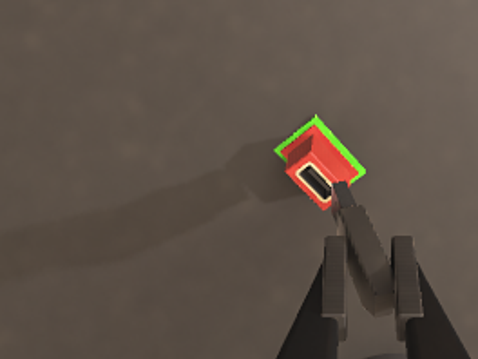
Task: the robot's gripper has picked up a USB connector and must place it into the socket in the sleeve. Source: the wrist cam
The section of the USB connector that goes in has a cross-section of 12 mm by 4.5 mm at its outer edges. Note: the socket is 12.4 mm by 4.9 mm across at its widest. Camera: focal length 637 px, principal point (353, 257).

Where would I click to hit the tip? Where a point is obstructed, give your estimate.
(338, 196)

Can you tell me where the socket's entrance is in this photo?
(317, 182)

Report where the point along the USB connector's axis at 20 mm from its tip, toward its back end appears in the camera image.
(357, 242)

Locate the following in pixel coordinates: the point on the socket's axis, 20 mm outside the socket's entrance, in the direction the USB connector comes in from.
(312, 216)

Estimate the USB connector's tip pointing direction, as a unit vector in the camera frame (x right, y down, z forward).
[-0.29, -0.71, 0.65]

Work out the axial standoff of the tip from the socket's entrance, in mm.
8.3

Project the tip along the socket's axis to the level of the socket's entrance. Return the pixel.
(339, 183)

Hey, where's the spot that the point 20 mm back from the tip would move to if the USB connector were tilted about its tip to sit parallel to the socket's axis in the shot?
(335, 233)

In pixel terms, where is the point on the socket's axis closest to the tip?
(315, 196)

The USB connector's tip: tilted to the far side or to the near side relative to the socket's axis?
Near side

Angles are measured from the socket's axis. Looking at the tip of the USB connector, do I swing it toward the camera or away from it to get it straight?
Away

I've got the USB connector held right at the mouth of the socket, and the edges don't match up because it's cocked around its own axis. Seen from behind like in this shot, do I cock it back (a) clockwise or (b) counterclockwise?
b

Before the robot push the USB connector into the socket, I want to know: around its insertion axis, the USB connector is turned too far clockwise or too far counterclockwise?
Too far clockwise

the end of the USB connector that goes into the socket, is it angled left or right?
left

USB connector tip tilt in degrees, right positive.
-19

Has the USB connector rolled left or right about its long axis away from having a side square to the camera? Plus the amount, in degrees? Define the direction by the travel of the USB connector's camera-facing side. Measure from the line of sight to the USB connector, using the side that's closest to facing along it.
18 deg right

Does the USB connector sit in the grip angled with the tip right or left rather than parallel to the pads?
Left
